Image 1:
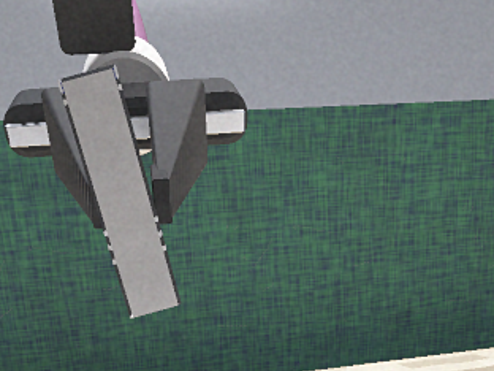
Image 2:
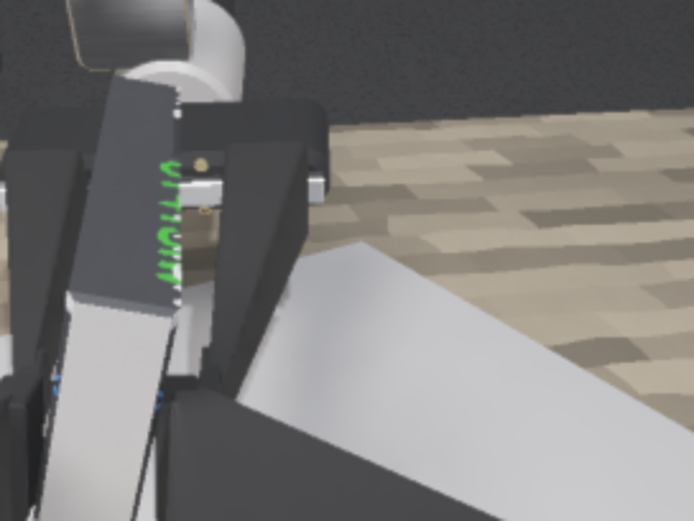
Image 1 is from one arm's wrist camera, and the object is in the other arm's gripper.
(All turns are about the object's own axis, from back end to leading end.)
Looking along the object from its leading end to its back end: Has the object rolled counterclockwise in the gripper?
yes
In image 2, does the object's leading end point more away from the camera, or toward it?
away
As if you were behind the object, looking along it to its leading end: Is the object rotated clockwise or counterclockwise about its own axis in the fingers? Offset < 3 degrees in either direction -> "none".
clockwise
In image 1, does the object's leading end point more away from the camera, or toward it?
toward
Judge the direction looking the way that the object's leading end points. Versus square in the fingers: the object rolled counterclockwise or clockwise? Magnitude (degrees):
clockwise, 11 degrees
